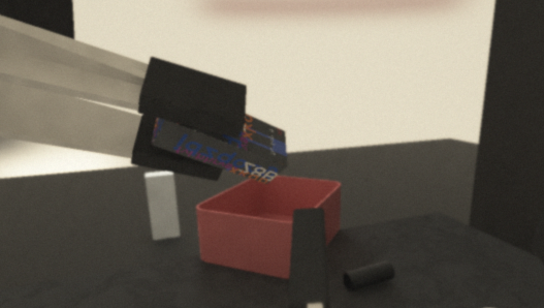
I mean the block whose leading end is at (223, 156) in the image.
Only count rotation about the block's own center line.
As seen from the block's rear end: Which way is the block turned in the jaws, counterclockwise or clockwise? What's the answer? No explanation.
Counterclockwise
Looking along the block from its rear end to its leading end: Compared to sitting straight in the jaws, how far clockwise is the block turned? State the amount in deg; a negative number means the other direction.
-13
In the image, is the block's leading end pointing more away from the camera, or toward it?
Toward
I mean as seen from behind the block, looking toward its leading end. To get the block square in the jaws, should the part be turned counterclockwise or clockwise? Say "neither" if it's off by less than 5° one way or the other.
Clockwise
